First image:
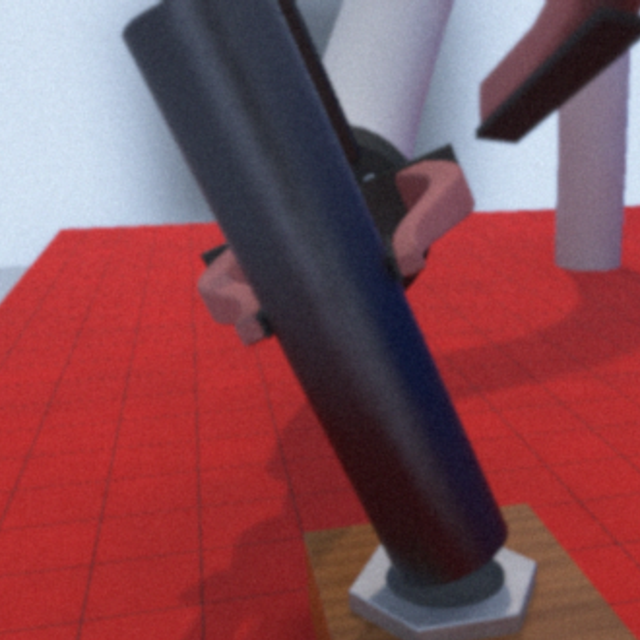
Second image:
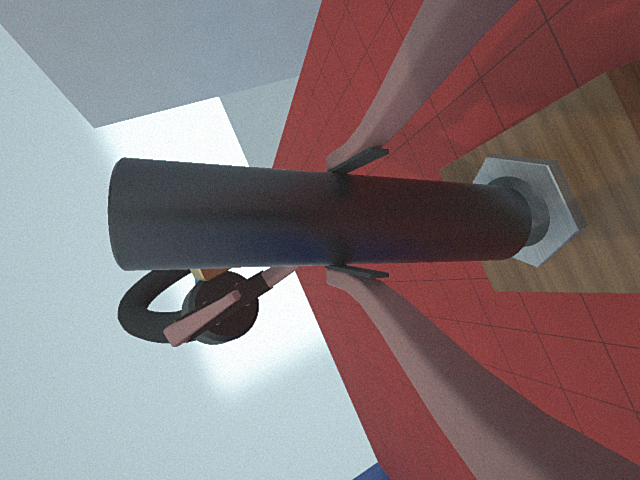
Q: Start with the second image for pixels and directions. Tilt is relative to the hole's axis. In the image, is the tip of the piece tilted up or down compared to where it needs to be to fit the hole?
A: down

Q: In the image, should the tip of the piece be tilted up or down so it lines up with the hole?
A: up

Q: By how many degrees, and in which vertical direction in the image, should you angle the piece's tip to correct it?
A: 20° up

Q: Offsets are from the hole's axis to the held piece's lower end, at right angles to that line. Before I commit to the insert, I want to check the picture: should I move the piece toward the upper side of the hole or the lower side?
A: Move it toward the upper side in the picture.

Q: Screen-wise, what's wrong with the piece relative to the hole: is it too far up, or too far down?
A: It's too far down on the screen.

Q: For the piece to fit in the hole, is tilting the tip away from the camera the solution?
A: No

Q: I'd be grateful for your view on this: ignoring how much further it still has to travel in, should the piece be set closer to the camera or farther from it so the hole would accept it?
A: closer

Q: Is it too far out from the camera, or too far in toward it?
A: Too far out from the camera, 2 mm.
